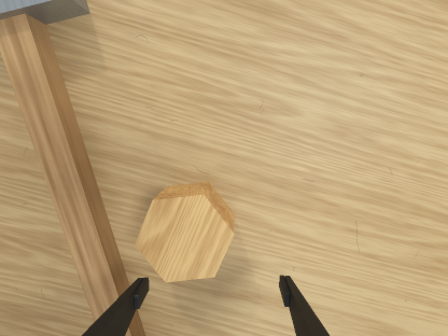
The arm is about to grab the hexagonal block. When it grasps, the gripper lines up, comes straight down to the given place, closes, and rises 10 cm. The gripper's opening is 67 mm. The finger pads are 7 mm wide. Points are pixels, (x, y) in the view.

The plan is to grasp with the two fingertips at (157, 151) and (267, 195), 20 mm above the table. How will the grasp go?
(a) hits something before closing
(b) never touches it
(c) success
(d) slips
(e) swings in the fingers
b
